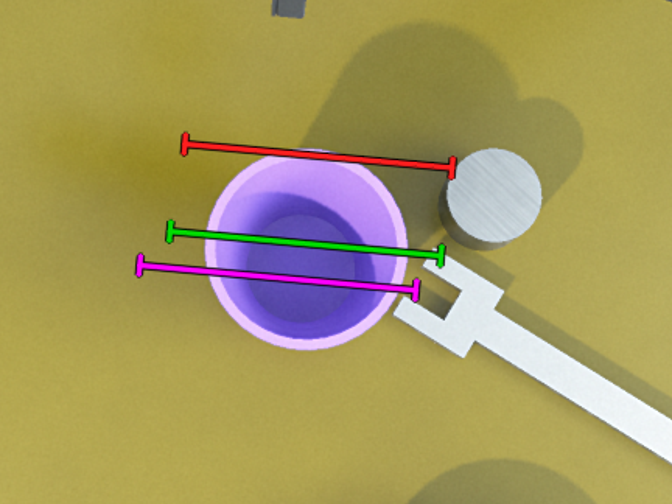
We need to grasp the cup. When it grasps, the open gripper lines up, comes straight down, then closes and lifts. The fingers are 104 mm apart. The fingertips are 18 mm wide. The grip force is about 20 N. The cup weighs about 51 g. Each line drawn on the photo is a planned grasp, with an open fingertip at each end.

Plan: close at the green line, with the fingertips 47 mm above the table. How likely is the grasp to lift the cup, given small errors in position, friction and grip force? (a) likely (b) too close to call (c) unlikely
a
